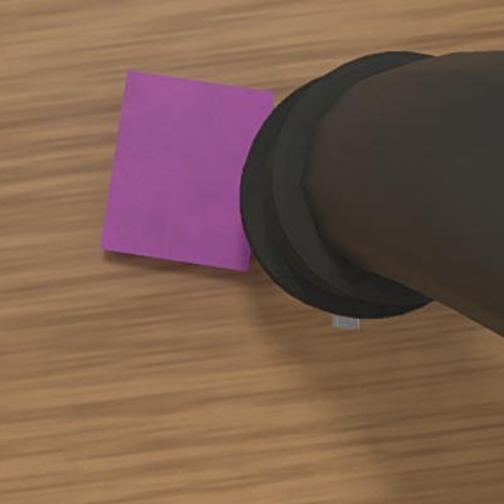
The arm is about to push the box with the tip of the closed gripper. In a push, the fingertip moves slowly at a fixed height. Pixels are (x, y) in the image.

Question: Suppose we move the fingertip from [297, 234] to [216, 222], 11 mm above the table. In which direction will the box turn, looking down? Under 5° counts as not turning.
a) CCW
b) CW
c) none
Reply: b
